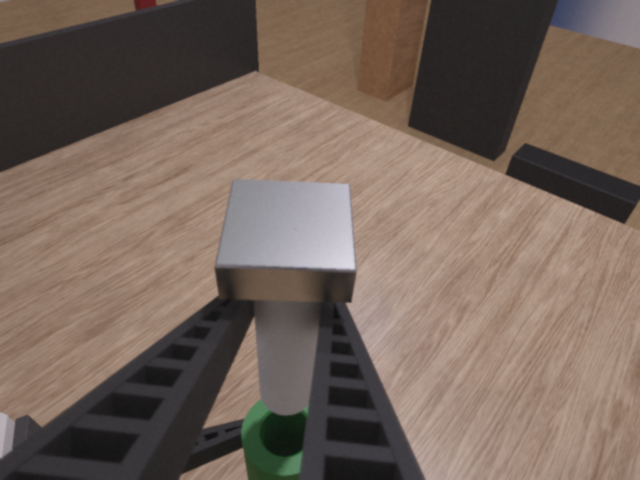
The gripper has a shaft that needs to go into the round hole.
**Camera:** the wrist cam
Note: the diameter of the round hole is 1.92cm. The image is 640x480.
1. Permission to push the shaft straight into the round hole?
Not yet. Swing the shaft's tail end 3° away from the viewer, pivoting on its tip. Move the shaft 1 mm to the left and 4 mm toward the viewer. Then push it straight in.
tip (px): (286, 389)
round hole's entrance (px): (285, 430)
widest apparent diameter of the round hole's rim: 51 px
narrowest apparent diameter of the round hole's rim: 48 px
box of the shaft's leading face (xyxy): [259, 365, 313, 415]
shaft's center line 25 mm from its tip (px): (287, 350)
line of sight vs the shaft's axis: 28°
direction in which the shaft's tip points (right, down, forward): [-0.07, 0.70, 0.71]
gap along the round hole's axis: 22 mm
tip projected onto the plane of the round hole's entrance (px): (287, 420)
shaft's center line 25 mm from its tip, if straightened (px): (286, 347)
